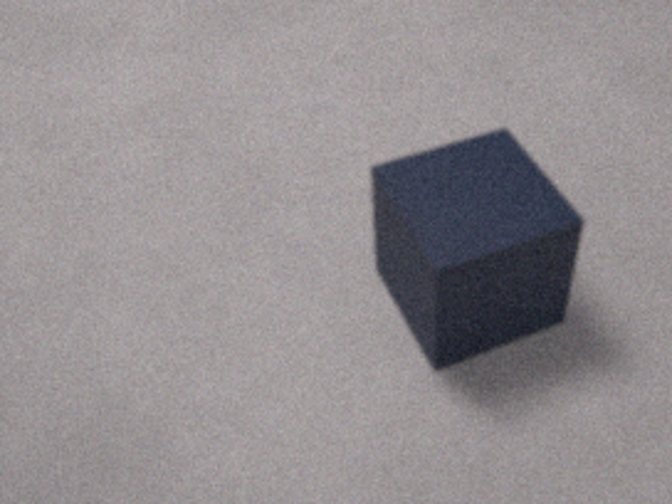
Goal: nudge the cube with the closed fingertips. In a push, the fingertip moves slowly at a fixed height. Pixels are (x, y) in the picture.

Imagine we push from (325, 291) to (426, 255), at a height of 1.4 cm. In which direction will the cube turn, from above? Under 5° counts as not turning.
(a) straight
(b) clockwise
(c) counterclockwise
b
